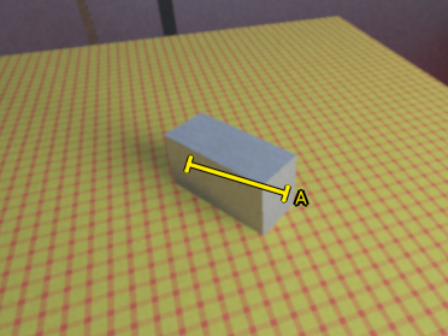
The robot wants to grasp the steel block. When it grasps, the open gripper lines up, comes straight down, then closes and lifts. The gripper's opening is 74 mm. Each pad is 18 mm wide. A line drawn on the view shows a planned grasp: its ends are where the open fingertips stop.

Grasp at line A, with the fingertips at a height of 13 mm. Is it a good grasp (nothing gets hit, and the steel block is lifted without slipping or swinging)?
No
